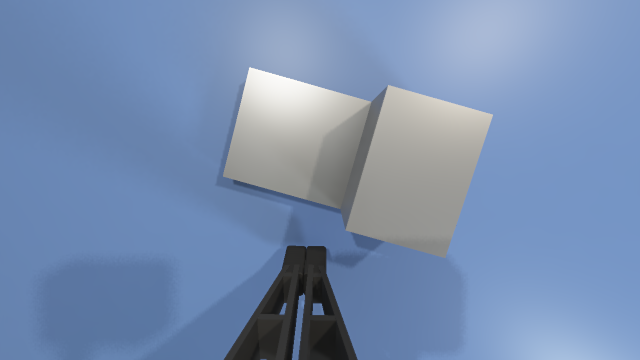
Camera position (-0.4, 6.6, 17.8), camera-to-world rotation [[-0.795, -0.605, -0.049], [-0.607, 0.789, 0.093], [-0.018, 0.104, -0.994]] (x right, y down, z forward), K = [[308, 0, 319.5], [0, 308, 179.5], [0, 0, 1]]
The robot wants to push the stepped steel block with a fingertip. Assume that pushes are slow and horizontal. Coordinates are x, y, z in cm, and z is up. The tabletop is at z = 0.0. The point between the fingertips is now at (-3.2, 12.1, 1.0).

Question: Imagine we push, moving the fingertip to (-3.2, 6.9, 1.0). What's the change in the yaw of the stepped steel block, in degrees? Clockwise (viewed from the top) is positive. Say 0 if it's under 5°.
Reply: -15
